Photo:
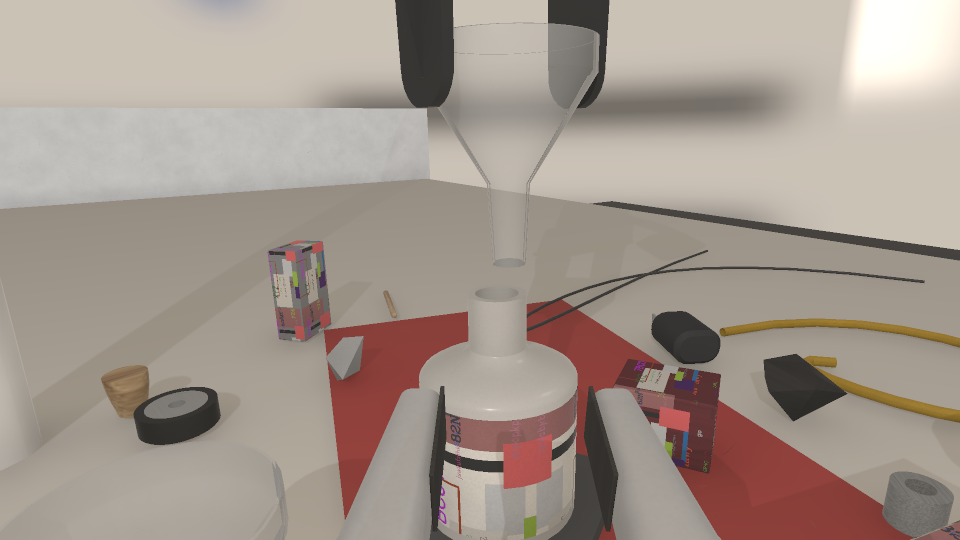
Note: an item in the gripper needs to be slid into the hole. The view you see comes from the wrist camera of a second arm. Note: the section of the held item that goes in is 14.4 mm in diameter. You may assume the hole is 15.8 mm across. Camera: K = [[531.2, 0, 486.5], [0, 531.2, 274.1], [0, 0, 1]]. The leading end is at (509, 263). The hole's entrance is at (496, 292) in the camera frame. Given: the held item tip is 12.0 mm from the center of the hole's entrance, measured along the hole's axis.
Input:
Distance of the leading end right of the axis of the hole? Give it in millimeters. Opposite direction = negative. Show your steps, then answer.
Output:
Leading end at (509, 263), hole at (496, 292)
Gap along the axis ≈ 12.0 mm
Pushed straight in, it lands at (509, 296)
Its miss has a component of 12.7 px right
Scale that way ≈ 2.81 px/mm
Offset = 12.7 / 2.81 = 4.5 mm
=> 4.5
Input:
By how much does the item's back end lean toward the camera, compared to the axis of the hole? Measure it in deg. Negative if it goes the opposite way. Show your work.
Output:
If it were straight, the item would be seen about 76° from end-on
It's seen about 76° from end-on
Its back end leans 76 - 76 = 0°
=> 0
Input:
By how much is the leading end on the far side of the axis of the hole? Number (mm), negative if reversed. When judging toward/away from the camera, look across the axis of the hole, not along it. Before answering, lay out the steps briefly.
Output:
Leading end at (509, 263), hole at (496, 292)
Gap along the axis ≈ 12.0 mm
Pushed straight in, it lands at (509, 296)
Its miss has a component of 3.9 px toward the camera
Scale that way ≈ 0.85 px/mm
Offset = 3.9 / 0.85 = 4.6 mm
=> -4.6
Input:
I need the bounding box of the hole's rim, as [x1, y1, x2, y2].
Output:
[475, 286, 518, 299]
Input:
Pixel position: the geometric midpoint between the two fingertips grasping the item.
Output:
(508, 107)
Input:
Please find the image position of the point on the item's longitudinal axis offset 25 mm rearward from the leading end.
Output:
(508, 190)
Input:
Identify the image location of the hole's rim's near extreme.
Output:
(496, 299)
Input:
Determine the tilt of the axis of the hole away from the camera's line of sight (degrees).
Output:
73
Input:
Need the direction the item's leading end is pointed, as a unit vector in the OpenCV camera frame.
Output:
[0.02, 0.97, 0.25]
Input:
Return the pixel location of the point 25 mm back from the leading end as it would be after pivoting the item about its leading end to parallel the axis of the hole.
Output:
(508, 191)
